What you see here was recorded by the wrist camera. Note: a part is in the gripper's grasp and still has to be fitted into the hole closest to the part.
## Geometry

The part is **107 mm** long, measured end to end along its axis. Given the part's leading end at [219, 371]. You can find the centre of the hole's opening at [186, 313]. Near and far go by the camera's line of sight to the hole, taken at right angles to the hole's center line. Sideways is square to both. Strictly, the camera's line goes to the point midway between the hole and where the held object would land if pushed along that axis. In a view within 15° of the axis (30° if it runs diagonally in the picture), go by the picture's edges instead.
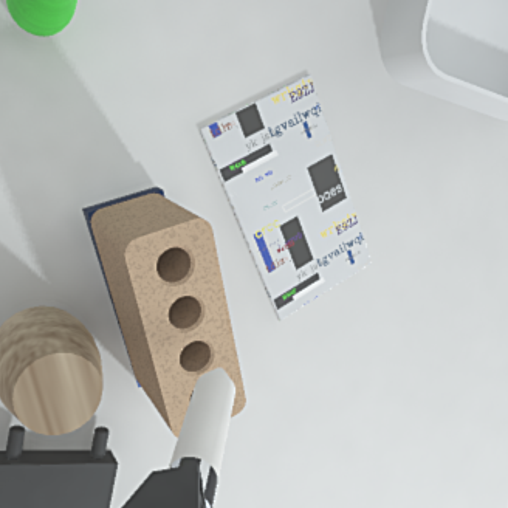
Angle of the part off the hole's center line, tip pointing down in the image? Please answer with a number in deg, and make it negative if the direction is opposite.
-25

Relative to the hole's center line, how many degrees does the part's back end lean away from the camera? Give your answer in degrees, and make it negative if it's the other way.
-22

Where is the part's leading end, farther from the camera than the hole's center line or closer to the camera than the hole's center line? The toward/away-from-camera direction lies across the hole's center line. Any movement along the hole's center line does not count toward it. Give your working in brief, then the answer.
Tip at [219, 371], hole at [186, 313]
Gap along the axis ≈ 45.9 mm
Pushed straight in, it lands at [169, 319]
Its miss has a component of 7.0 px closer to the camera
Scale that way ≈ 2.15 px/mm
Offset = 7.0 / 2.15 = 3.3 mm
Final answer: closer

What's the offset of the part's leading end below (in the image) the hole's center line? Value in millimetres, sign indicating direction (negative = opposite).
6.3
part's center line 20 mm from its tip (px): [211, 404]
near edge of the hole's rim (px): [175, 302]
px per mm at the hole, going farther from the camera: 2.1
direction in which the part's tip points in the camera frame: [0.11, -0.34, 0.93]
